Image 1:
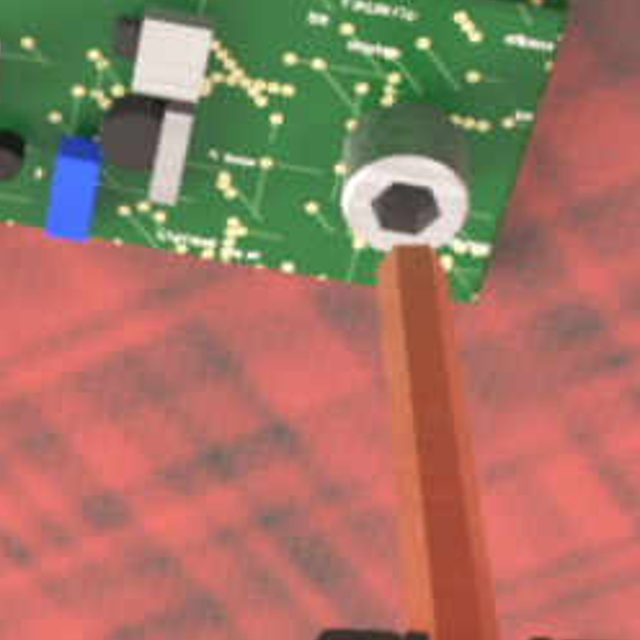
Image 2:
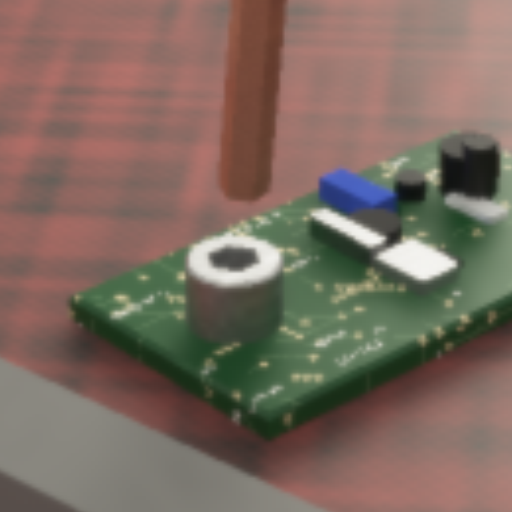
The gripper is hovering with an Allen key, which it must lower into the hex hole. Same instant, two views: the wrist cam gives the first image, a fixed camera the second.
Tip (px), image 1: (410,267)
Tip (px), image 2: (243,190)
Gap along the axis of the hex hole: 9.3 mm
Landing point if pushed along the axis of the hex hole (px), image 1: (410,193)
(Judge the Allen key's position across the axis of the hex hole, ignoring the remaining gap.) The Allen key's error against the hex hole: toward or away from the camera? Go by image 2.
Toward
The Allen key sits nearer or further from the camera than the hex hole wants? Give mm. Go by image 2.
Nearer, 1.3 mm.
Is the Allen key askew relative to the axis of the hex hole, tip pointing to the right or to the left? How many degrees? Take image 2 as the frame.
Left, 4 degrees
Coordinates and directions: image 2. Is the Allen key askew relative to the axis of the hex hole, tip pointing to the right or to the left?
Left
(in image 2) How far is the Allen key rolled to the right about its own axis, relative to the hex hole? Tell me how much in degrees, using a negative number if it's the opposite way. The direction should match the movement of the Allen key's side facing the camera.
9
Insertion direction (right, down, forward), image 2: [0.04, 0.86, 0.51]
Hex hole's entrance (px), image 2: (233,258)
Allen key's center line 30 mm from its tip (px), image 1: (440,522)
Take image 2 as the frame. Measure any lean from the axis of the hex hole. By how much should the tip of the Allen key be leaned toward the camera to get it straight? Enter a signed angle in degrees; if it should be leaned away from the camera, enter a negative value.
8°
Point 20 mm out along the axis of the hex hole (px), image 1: (404,378)
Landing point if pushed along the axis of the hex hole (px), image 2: (244,264)
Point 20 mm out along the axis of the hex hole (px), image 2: (232,95)
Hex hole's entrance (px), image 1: (405,208)
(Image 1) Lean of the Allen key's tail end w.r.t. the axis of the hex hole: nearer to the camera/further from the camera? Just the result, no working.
Nearer
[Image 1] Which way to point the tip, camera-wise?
Toward the camera.
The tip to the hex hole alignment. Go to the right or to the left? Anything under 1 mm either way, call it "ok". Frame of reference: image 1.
ok
